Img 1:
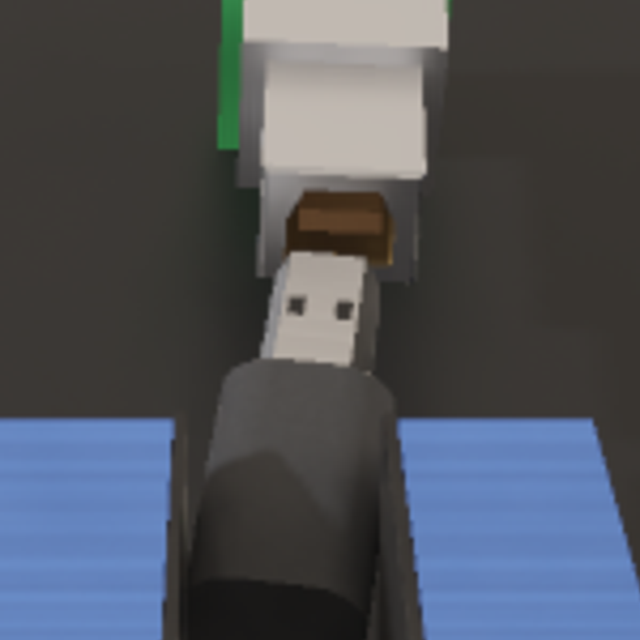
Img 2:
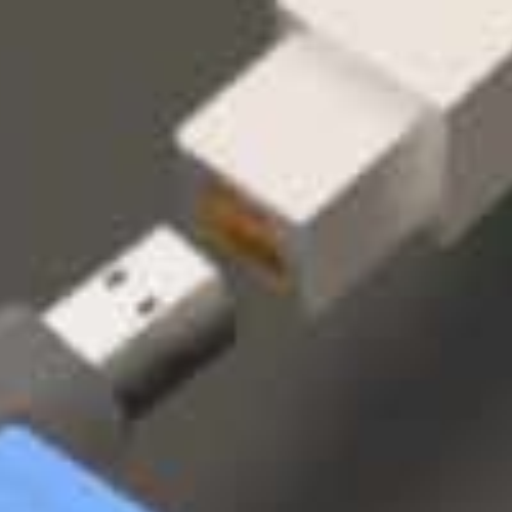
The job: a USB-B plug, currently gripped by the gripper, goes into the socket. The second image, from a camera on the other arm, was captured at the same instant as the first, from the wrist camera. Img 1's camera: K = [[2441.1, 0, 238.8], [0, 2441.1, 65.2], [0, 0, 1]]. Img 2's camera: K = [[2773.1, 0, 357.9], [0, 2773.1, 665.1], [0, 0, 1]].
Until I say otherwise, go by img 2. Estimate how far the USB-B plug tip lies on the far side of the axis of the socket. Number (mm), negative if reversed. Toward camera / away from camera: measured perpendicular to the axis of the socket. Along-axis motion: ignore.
2.3
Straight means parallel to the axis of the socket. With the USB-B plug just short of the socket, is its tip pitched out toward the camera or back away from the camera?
Out toward the camera
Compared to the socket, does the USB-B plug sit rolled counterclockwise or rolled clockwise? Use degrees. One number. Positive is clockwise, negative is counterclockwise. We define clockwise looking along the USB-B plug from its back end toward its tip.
-2
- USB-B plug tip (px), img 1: (328, 285)
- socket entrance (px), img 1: (340, 228)
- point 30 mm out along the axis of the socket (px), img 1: (340, 531)
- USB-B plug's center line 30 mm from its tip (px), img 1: (276, 611)
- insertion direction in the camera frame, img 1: [0.03, -0.63, 0.78]
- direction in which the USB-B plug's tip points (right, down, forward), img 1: [0.14, -0.66, 0.73]
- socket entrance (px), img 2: (242, 231)
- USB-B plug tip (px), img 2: (198, 277)
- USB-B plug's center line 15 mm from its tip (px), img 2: (40, 398)
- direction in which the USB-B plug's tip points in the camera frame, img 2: [0.74, -0.62, 0.28]
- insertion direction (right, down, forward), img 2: [0.66, -0.65, 0.37]
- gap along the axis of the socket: 4.0 mm
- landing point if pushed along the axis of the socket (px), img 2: (235, 244)
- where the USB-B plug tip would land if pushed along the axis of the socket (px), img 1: (328, 248)
